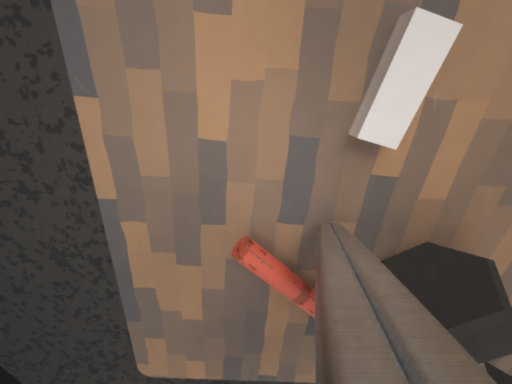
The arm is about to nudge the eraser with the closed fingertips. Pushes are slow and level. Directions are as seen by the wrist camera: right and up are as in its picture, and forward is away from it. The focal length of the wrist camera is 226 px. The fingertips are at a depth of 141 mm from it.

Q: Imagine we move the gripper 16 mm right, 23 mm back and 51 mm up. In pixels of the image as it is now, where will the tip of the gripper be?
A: (372, 135)

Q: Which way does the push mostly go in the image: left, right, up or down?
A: up

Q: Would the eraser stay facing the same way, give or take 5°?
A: Yes
